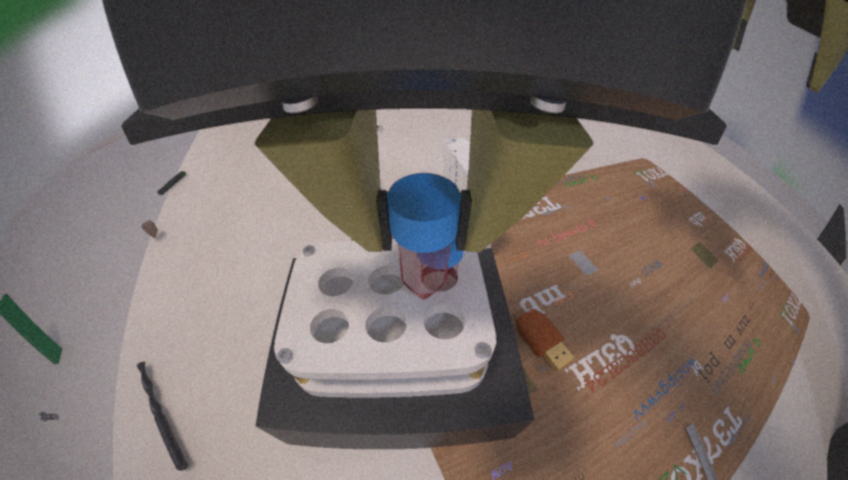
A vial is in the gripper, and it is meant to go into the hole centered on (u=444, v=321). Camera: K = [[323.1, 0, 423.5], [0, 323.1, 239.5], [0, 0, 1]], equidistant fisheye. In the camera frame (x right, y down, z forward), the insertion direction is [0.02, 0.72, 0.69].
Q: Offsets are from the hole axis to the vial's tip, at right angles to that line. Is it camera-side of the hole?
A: No.

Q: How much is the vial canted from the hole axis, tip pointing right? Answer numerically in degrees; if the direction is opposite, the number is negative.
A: -1

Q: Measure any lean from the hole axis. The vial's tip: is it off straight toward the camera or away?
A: Away, by 6°.

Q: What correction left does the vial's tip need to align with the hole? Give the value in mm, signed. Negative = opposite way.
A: -7.1
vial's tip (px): (423, 295)
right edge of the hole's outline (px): (465, 321)
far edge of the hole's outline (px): (444, 304)
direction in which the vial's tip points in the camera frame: [0.00, 0.65, 0.76]
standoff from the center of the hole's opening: 10.4 mm
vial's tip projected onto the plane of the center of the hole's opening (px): (424, 312)
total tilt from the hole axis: 6°
